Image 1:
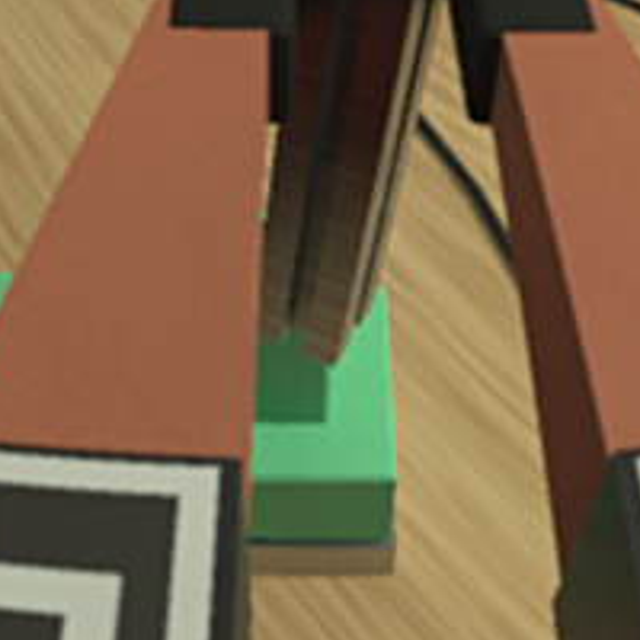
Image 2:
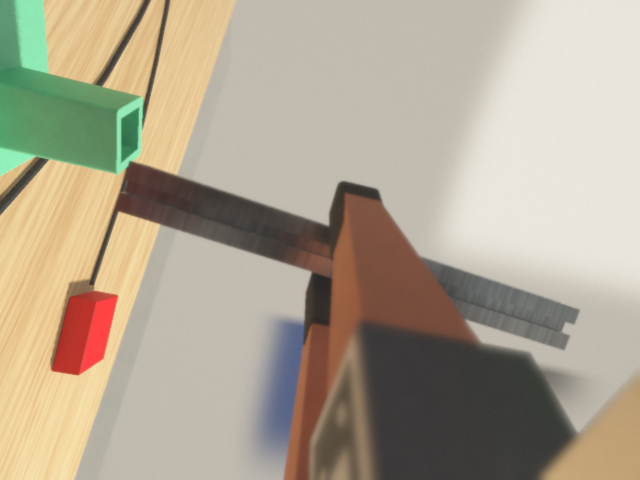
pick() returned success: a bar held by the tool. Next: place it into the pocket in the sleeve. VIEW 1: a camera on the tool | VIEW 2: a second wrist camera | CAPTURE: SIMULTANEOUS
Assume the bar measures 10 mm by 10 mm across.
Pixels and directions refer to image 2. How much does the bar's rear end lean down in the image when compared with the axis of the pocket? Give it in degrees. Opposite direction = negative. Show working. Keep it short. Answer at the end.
Tip at (130, 186)
50 mm back along its center line: (358, 259)
If it were straight, that would be at (365, 237)
The difference has a component of 23.1 px down in the image
At about 4.53 px/mm, that's 23.1 / 4.53 = 5.1 mm
Its rear end leans asin(5.1 / 50) = 6° that way, so its tip points up in the image
Answer: +6
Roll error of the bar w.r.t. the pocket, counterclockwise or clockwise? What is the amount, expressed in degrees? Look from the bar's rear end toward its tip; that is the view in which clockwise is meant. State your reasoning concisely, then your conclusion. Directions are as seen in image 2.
Across its tip, its midline runs from (123, 209) to (137, 162)
Matched to the pocket, that would run from (127, 206) to (133, 163)
So it's rolled about 25° clockwise
Answer: 25 deg clockwise
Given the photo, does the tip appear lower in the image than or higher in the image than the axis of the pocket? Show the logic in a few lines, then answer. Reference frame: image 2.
Tip at (130, 186), pocket at (130, 134)
Gap along the axis ≈ 6.1 mm
Pushed straight in, it lands at (99, 179)
Its miss has a component of 50.1 px down in the image
Scale that way ≈ 4.67 px/mm
Offset = 50.1 / 4.67 = 10.7 mm
Answer: lower
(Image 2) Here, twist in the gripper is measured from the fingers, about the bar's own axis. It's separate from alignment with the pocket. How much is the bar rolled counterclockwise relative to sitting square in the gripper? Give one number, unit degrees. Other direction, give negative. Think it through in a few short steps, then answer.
Across its tip, its midline runs from (123, 209) to (137, 162)
Square in the fingers, that would run from (127, 206) to (133, 163)
So it's rolled about 25° clockwise
Answer: -25
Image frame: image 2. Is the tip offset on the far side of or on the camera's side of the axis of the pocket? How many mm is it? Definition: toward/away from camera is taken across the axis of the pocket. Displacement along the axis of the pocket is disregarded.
12.5 mm to the camera's side
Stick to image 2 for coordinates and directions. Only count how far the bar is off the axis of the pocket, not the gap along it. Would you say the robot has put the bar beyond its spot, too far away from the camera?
No
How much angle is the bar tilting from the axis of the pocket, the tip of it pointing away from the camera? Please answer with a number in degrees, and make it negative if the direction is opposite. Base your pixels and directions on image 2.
-1
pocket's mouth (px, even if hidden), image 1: (275, 250)
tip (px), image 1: (312, 317)
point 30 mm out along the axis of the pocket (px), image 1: (273, 55)
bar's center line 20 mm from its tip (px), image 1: (336, 190)
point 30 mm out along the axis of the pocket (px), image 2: (259, 165)
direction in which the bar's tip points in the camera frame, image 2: [-0.94, -0.31, -0.15]
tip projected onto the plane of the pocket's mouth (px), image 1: (311, 351)
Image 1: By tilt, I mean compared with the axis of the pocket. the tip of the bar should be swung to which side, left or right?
right
